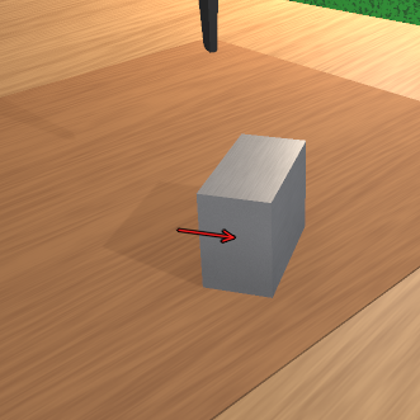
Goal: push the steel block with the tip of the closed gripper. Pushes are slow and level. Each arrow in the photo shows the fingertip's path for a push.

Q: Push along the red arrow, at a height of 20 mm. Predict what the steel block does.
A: It slides, and turns counterclockwise by about 20° (seen from above).
